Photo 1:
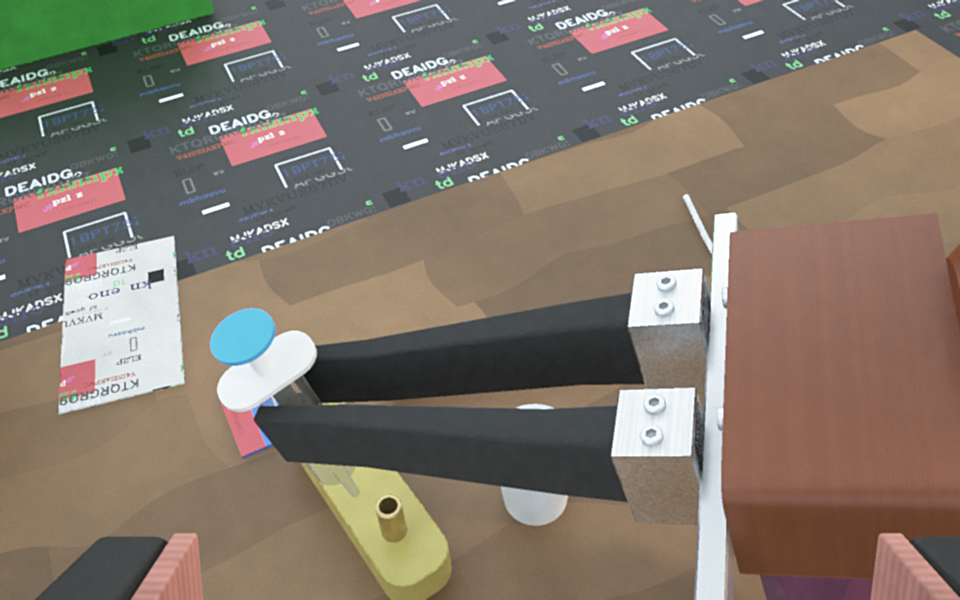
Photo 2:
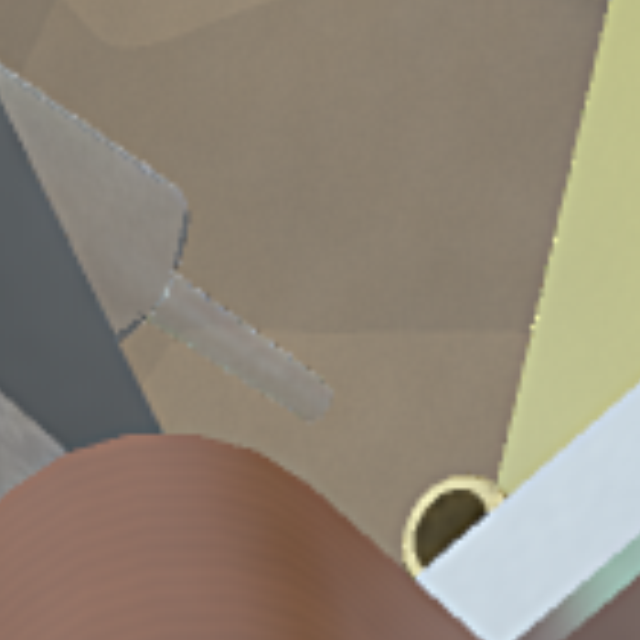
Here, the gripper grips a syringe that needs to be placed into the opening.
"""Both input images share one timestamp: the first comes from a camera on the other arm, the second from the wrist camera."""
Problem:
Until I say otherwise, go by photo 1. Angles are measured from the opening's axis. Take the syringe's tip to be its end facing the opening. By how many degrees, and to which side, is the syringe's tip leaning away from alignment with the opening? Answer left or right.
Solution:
10 degrees, right
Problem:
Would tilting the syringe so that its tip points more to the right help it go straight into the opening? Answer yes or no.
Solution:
no
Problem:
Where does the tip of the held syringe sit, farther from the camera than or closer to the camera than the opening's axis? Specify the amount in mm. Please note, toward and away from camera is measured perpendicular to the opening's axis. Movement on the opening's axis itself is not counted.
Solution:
3 mm farther
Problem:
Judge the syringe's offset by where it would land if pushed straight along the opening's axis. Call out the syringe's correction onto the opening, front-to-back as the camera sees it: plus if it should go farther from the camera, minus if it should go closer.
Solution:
-3 mm
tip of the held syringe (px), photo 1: (355, 492)
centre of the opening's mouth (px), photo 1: (388, 505)
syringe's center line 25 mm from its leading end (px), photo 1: (327, 454)
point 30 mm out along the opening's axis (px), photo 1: (375, 454)
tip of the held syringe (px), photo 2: (317, 402)
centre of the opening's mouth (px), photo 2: (450, 531)
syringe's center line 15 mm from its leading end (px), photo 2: (160, 295)
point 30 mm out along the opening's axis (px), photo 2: (173, 325)
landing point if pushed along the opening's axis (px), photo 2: (384, 452)
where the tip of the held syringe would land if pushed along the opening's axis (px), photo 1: (358, 505)
